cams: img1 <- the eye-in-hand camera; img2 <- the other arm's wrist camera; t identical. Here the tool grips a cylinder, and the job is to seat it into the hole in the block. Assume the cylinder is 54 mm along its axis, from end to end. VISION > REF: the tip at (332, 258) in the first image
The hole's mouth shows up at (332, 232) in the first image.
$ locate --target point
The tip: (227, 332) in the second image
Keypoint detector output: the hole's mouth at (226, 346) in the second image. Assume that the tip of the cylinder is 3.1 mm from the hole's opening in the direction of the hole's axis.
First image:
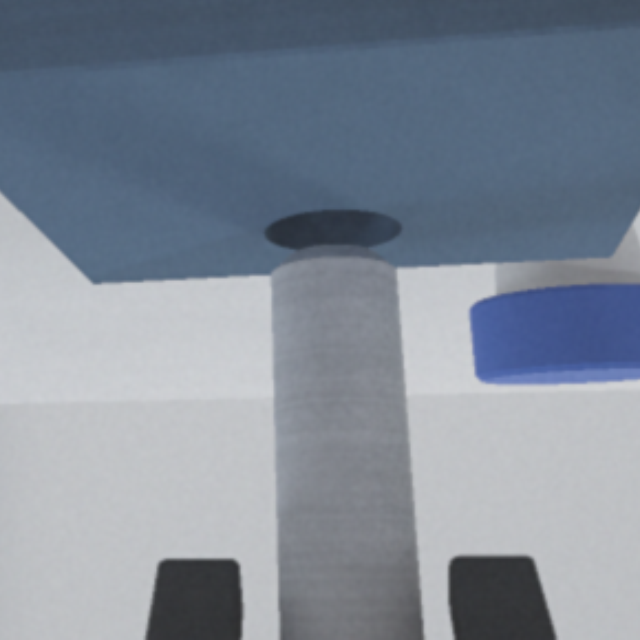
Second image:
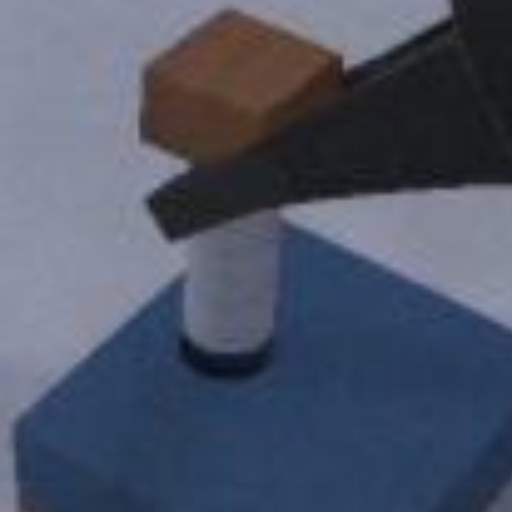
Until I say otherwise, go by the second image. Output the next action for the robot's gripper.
It's lined up and straight, so slide it straight in.
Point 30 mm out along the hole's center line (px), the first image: (347, 505)
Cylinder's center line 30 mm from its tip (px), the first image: (346, 537)
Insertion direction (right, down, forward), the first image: [-0.01, -0.91, 0.42]
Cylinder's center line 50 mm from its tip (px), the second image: (242, 81)
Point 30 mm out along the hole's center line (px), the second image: (234, 205)
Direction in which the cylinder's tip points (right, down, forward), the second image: [-0.08, 0.58, 0.81]
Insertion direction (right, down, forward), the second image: [-0.07, 0.58, 0.81]
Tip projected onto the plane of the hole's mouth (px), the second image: (227, 345)
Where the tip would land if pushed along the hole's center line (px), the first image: (331, 232)
